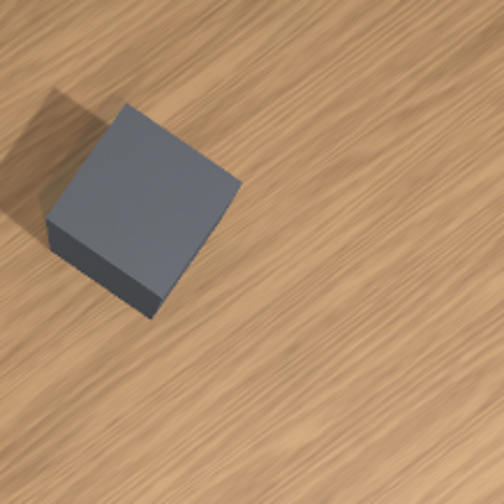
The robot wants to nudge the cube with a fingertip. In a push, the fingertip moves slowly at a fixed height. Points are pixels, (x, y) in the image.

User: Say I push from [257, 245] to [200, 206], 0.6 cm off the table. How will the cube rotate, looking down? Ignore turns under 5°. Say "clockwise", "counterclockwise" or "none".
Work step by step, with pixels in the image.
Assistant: In the image, it goes mostly left.
The center of mass is at [139, 219]. Projected to the push's height, it's at [136, 231].
The push's line passes above the center of mass.
Pushing left, above the center of mass, turns it counterclockwise.
Answer: counterclockwise
